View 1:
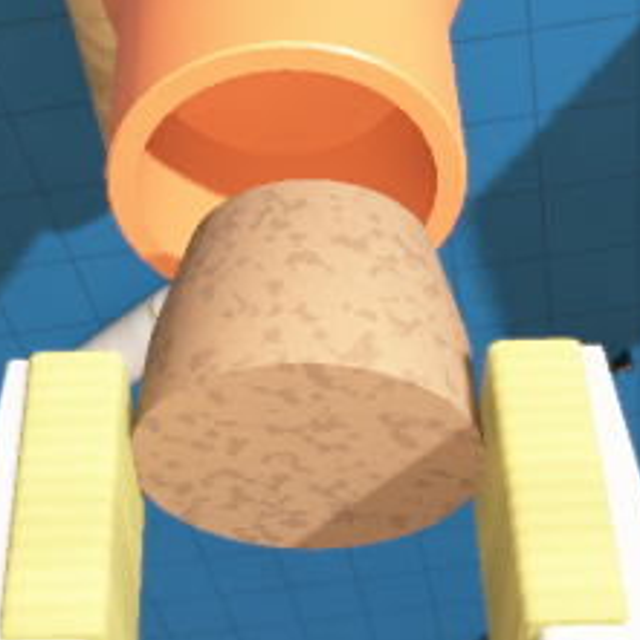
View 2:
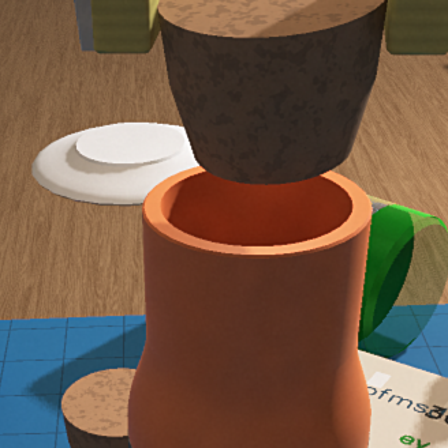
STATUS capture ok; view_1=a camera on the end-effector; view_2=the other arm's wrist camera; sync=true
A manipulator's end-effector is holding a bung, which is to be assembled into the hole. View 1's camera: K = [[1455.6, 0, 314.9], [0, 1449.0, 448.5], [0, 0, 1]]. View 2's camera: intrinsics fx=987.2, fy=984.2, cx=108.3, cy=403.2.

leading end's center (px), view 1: (311,264)
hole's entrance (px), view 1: (287,191)
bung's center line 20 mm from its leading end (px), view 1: (307,430)
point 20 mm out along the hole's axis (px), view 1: (290,333)
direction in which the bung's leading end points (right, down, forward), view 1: [0.01, -0.85, 0.53]
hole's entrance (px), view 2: (255,202)
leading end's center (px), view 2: (271,145)
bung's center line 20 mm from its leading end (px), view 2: (271,19)
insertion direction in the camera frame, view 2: [0.05, 0.81, 0.59]
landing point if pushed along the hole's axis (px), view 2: (268,204)
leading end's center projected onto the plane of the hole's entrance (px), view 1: (308,195)
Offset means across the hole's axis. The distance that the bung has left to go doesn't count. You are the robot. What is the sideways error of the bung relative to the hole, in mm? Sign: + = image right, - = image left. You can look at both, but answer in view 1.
+2.2 mm
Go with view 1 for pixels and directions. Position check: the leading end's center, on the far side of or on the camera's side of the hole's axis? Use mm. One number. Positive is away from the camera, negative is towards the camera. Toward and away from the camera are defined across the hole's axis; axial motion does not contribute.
0.6
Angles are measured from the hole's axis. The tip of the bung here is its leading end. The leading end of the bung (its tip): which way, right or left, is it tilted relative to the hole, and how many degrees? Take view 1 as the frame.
Right, 3°
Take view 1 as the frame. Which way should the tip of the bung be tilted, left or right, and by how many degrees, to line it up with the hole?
Left, 3 degrees
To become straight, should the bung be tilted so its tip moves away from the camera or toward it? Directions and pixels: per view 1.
It should be tilted so its tip moves away from the camera.
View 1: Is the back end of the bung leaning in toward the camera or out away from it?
away
